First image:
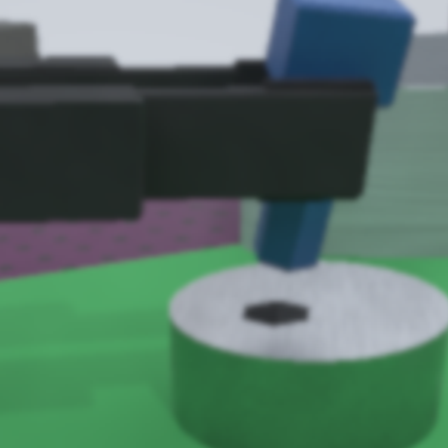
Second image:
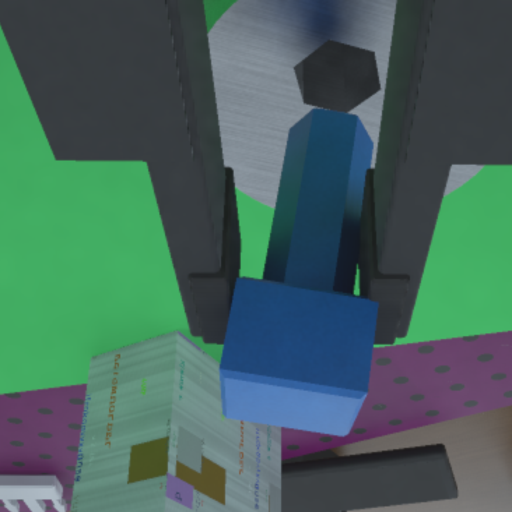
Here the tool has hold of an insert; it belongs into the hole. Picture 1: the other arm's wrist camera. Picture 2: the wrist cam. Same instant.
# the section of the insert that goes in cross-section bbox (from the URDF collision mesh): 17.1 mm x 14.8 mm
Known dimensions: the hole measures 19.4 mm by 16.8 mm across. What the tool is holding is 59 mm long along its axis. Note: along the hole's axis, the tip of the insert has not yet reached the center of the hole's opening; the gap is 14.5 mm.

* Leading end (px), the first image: (283, 259)
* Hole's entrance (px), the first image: (275, 313)
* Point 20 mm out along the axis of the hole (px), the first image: (279, 235)
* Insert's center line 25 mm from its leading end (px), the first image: (307, 158)
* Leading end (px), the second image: (332, 132)
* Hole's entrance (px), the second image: (337, 78)
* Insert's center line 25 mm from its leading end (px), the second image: (315, 239)
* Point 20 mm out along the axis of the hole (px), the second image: (342, 148)
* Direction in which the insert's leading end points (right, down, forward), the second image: [0.13, -0.93, 0.35]
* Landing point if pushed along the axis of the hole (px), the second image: (329, 82)
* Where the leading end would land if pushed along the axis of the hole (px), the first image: (281, 315)

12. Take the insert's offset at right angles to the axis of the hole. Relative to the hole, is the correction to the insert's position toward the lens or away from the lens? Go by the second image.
Toward the lens

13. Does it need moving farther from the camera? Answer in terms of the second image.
No.

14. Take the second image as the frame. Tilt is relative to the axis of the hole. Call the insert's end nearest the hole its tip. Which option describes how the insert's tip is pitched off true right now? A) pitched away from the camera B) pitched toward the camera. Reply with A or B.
B

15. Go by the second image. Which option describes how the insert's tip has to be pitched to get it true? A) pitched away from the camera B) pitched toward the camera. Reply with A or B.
A

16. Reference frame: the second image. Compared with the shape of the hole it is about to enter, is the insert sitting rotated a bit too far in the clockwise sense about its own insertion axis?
No

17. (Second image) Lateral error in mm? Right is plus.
-2 mm

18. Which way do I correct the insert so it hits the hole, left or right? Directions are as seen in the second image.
right

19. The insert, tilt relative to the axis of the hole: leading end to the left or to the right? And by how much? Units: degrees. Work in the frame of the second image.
10 degrees right
